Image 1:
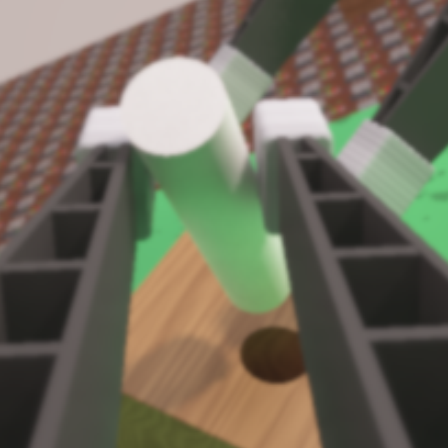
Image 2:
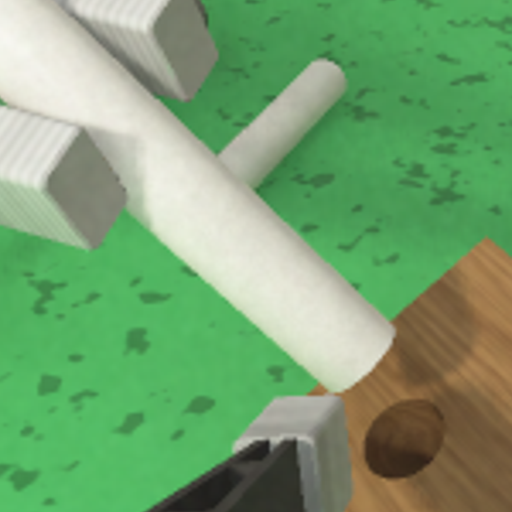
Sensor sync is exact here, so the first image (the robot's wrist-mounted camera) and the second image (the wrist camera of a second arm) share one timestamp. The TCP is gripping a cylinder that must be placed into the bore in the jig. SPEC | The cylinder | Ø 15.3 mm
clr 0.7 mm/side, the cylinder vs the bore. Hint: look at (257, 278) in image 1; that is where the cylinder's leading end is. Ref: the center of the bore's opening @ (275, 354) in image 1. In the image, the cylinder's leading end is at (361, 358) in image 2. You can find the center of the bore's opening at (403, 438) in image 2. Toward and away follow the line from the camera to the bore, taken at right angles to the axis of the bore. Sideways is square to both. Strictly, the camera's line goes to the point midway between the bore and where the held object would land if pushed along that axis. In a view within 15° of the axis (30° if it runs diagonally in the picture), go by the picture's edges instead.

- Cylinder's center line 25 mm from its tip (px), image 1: (238, 239)
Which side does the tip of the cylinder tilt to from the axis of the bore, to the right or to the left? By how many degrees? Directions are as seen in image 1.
8.0° right
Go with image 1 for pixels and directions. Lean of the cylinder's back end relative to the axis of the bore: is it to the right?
No
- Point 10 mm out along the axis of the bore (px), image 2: (378, 413)
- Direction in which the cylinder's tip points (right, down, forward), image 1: [0.21, 0.50, 0.84]
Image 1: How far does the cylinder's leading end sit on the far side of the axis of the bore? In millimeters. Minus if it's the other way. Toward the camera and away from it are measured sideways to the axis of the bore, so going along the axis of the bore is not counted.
1
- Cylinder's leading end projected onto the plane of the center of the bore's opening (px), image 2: (419, 420)
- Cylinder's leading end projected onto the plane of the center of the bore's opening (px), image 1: (257, 349)
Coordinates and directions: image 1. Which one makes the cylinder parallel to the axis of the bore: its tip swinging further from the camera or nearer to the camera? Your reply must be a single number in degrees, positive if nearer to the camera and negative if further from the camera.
27.6
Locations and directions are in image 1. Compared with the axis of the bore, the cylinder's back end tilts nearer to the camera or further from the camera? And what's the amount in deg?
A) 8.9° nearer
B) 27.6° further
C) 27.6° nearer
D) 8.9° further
C
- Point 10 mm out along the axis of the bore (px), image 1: (276, 324)
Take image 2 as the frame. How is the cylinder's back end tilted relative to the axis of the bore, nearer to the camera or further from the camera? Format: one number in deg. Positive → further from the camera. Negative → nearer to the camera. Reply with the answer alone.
28.4
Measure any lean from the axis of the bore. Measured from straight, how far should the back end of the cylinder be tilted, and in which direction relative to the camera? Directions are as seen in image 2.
28.4°, toward the camera
